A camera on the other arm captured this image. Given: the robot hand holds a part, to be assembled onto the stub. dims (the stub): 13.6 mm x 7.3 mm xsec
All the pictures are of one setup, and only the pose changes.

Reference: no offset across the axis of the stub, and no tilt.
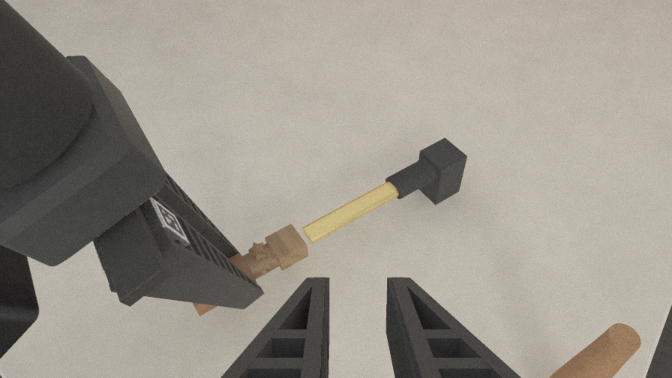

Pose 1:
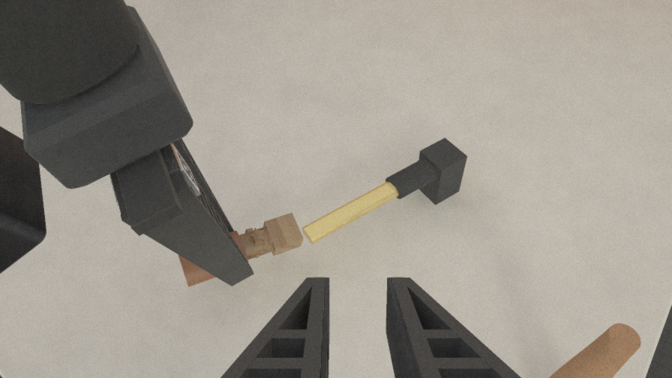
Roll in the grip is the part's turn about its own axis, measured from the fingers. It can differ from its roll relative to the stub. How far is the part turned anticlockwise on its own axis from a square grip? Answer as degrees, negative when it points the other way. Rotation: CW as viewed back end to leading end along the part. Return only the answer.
-19
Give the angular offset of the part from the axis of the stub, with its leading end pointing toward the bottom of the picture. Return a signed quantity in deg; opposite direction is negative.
9
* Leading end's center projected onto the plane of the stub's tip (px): (300,227)

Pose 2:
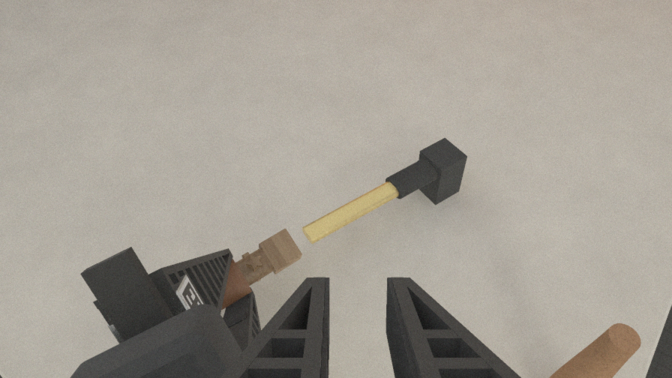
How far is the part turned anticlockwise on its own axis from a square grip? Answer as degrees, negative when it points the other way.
26
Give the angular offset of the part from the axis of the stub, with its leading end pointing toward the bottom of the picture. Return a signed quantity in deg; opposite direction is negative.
-2
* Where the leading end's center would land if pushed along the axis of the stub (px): (307,235)

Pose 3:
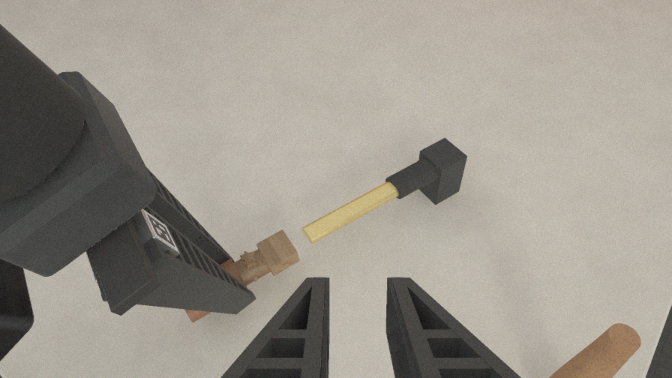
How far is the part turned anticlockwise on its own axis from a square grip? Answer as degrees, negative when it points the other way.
-6
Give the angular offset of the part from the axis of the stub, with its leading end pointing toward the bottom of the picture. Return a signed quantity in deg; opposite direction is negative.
-1
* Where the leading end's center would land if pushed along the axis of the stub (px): (305,237)

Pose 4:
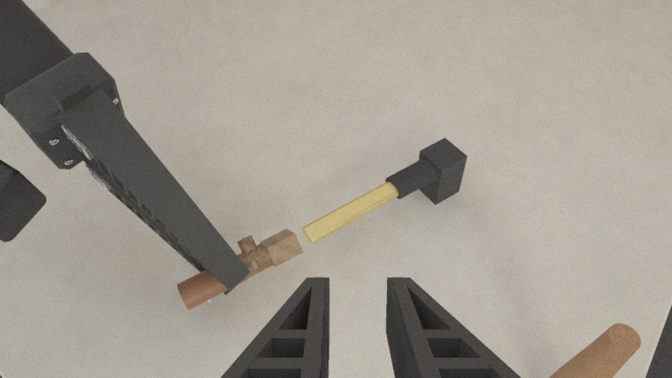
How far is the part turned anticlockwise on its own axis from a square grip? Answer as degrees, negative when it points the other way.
-19
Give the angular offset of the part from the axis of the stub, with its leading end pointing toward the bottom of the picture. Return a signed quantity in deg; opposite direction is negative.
2
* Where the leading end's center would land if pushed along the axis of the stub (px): (306,233)

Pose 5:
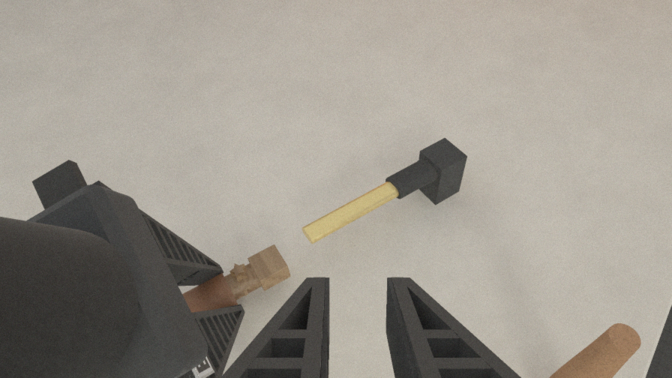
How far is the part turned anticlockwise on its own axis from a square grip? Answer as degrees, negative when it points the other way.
25
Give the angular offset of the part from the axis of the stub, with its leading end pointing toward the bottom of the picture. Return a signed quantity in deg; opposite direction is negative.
1
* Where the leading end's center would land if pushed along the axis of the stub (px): (308,245)

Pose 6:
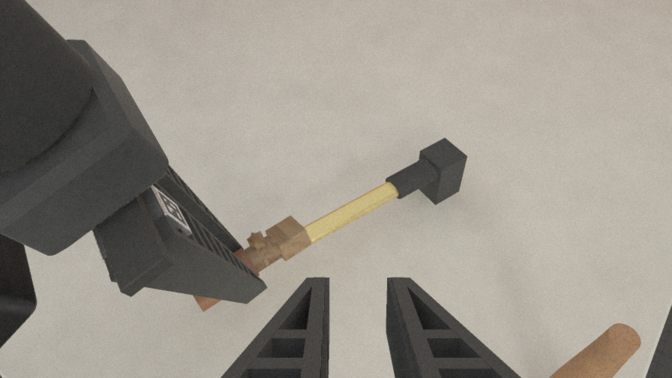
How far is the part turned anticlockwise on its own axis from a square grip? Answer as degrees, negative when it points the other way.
15
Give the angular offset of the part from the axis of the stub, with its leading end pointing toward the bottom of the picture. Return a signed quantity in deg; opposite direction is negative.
-4
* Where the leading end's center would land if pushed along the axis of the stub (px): (305,227)

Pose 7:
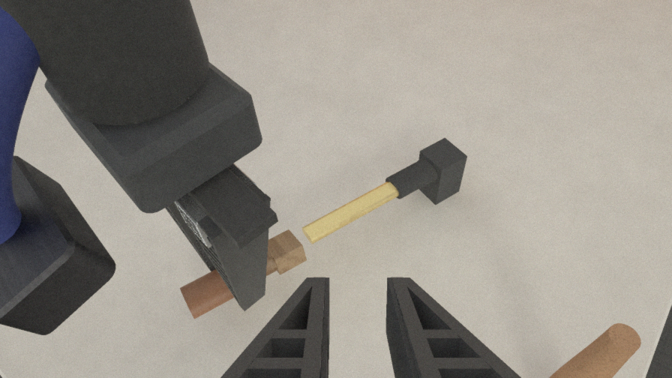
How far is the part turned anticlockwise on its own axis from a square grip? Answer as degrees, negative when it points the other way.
15
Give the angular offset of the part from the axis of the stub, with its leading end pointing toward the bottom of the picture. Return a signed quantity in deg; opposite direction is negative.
1
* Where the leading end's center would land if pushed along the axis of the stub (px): (309,238)
